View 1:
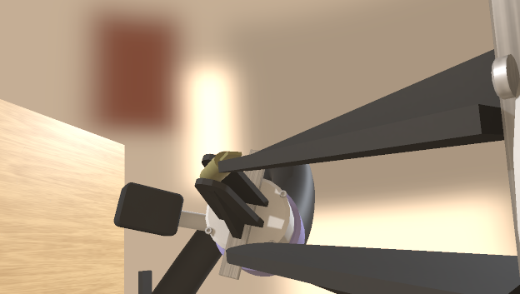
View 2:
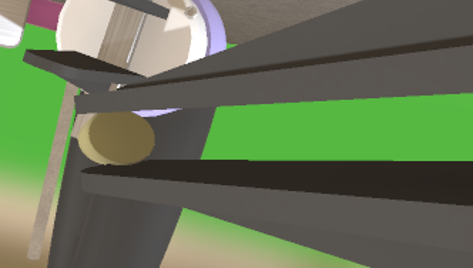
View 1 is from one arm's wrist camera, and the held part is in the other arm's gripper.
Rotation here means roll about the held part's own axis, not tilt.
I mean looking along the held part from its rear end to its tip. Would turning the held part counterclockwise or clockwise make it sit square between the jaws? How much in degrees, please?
counterclockwise, 18°

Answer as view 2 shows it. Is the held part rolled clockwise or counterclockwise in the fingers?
clockwise

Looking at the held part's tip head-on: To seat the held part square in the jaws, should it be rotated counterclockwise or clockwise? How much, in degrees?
clockwise, 18°
